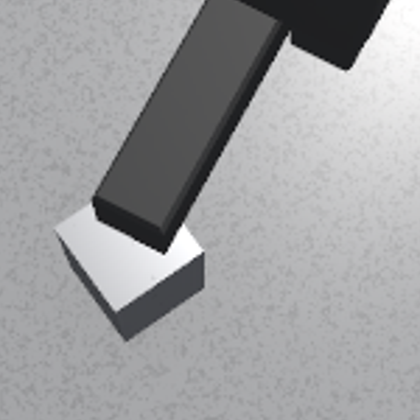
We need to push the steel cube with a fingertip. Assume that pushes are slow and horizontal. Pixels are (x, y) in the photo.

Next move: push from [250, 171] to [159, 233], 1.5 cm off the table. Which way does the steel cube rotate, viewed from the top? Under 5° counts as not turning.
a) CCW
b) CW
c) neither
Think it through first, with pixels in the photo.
In the photo, it goes mostly left.
The center of mass is at [133, 259]. Projected to the push's height, it's at [131, 251].
The push's line passes through the center of mass.
Pushing left, through the center of mass, slides it with almost no turn.
Answer: c
